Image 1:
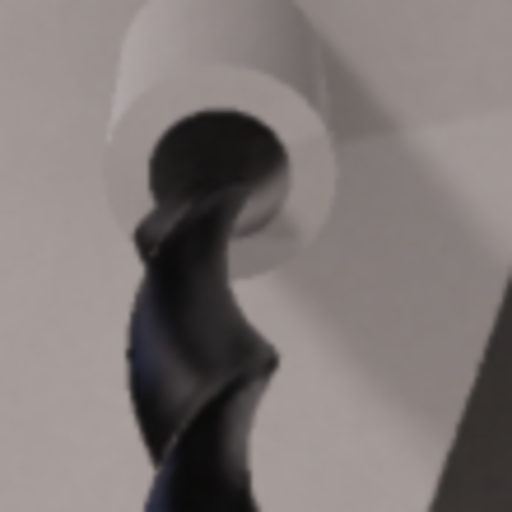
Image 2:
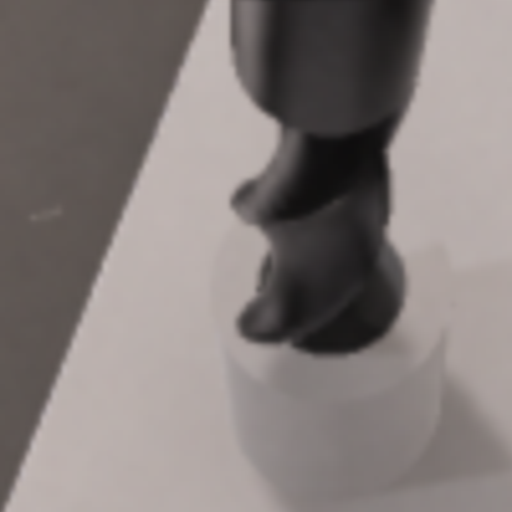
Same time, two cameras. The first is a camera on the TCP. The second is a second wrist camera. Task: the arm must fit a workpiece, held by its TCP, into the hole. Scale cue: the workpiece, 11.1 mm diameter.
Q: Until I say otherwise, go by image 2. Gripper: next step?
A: Swing the workpiece's rear end 3° left and 4° to the far side, pivoting on its leading end. Shift the workpiece 2.5 mm right and 2.2 mm to the far side. Then guide it straight in.
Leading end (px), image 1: (191, 214)
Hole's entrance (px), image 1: (219, 176)
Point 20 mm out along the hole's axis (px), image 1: (218, 277)
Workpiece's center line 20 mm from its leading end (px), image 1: (201, 338)
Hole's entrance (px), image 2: (332, 285)
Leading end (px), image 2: (301, 301)
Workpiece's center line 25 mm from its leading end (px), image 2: (312, 193)
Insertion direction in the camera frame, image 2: [-0.08, 0.50, 0.86]
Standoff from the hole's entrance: 2.6 mm
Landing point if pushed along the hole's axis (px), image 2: (301, 312)
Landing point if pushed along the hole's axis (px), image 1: (192, 202)
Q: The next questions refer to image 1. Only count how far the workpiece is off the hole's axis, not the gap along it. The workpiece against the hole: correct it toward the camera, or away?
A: toward the camera
